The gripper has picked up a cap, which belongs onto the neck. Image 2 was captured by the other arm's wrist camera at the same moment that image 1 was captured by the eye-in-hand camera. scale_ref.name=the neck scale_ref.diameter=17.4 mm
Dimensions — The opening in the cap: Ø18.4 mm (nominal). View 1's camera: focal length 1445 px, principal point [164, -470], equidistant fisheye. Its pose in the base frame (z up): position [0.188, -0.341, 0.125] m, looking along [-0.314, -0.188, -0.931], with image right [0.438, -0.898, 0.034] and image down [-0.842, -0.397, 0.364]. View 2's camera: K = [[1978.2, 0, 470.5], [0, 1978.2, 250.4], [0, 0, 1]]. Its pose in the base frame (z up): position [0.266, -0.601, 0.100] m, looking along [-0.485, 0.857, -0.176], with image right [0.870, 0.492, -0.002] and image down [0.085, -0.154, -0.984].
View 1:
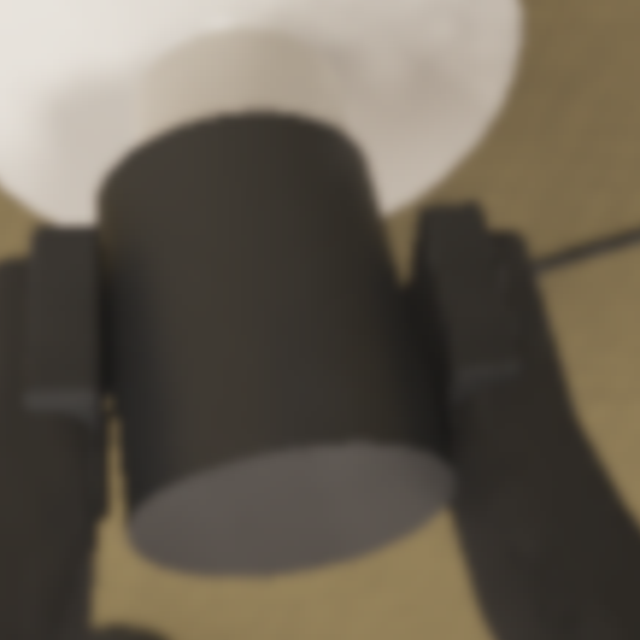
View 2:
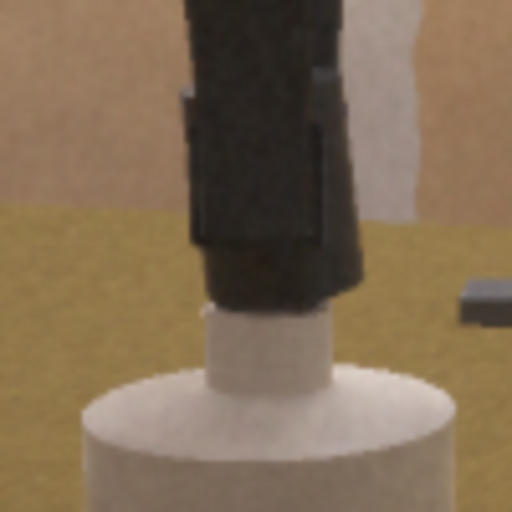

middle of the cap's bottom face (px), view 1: [232, 195]
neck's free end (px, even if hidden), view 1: [247, 196]
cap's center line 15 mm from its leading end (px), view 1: [262, 357]
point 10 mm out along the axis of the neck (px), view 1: [257, 292]
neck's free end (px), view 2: [268, 303]
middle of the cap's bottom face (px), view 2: [286, 286]
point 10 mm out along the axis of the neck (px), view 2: [266, 230]
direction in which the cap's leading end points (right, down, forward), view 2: [0.10, 0.97, 0.24]
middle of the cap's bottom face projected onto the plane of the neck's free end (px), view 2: [286, 301]
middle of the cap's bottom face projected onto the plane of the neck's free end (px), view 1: [230, 177]
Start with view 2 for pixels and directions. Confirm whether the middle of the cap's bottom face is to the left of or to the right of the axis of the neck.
right
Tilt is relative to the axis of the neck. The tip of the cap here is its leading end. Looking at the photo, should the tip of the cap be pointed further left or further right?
It should be pointed further left.
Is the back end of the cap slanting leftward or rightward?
It slants leftward.
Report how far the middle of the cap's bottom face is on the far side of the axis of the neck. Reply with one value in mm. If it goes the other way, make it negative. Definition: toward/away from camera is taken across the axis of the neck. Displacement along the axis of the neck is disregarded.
0.9
